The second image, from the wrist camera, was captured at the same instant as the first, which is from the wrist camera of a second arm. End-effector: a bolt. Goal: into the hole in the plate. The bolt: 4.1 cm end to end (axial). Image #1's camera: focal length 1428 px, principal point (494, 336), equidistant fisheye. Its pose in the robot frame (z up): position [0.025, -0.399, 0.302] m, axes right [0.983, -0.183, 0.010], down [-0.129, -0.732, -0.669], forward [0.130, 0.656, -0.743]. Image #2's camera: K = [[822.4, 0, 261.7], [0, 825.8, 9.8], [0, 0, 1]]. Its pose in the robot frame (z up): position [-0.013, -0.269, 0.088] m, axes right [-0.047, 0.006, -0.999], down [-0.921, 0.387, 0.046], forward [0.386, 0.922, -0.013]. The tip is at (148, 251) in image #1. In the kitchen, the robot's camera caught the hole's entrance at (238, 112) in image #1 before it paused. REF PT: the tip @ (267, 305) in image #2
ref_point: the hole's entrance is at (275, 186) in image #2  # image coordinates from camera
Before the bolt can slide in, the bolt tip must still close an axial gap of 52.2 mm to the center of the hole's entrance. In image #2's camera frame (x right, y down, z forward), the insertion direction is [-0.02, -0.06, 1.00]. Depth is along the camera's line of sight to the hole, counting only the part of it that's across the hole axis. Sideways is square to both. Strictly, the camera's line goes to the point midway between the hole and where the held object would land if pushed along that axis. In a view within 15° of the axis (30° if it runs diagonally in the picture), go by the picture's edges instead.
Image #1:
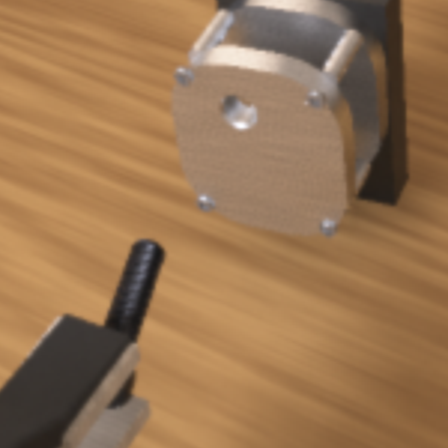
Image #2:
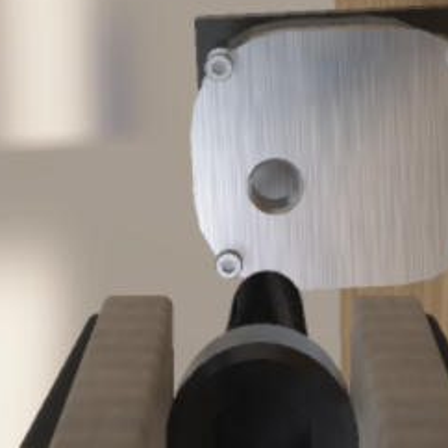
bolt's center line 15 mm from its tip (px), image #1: (131, 299)
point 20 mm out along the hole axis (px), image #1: (204, 164)
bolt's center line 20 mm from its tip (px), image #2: (265, 355)
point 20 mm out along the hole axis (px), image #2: (279, 223)
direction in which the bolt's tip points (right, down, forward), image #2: [0.02, 0.13, 0.99]
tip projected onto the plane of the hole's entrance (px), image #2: (260, 179)
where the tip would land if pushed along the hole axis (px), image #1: (241, 105)
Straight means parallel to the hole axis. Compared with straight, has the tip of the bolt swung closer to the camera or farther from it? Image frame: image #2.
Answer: farther
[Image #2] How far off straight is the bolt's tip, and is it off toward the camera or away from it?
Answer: 11°, away from the camera
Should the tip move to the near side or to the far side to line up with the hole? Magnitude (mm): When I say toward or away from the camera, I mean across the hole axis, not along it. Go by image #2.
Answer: 1.4 mm to the far side
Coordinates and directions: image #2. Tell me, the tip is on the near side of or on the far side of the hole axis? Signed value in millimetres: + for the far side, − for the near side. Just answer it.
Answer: -1.4
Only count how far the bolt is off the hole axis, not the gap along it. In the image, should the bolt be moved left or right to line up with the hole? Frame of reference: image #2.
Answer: Right
